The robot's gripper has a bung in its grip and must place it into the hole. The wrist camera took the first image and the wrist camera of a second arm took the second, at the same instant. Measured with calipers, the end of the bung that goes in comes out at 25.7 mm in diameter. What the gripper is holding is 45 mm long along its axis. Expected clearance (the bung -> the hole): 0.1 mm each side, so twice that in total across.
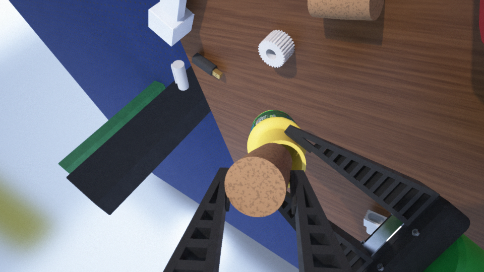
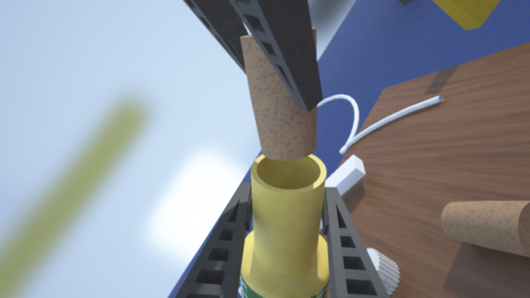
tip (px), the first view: [272, 161]
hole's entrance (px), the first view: [280, 165]
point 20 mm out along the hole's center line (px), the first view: [282, 175]
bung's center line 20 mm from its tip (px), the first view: [265, 171]
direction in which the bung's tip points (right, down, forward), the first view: [0.28, -0.16, 0.95]
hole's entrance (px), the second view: [288, 169]
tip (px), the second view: [288, 149]
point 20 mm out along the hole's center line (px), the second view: [290, 125]
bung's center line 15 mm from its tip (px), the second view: [285, 114]
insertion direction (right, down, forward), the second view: [0.01, 0.84, 0.54]
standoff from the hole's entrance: 0.57 cm
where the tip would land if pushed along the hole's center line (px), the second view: [288, 160]
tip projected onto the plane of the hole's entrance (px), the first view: [272, 159]
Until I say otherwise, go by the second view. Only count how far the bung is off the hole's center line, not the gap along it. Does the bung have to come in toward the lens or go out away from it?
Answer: in
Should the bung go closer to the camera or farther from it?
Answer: Closer
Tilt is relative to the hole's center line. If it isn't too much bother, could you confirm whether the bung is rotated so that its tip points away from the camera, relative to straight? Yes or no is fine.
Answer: No
